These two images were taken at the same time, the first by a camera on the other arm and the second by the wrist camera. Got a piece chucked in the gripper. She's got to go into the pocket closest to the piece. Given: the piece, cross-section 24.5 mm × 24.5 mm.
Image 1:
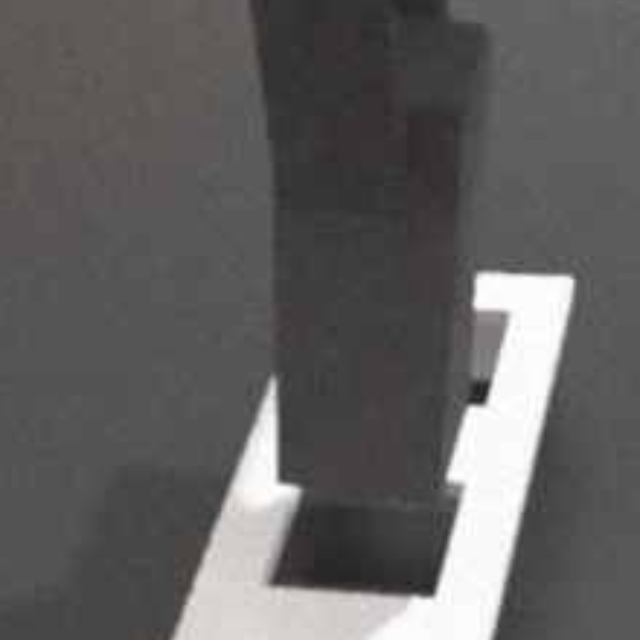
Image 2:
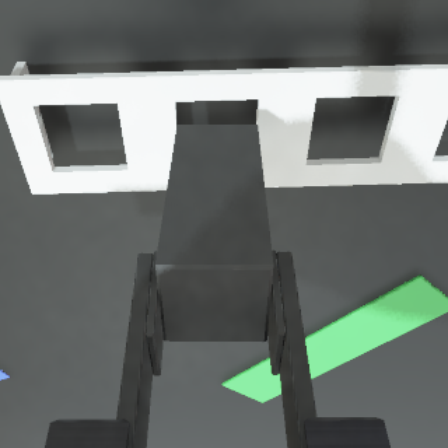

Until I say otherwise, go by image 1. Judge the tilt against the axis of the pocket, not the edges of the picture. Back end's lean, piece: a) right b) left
a
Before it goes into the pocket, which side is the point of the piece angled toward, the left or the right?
It's angled toward the left.
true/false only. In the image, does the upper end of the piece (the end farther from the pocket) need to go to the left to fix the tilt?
true
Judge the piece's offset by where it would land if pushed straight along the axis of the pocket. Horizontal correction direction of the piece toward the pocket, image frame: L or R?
L
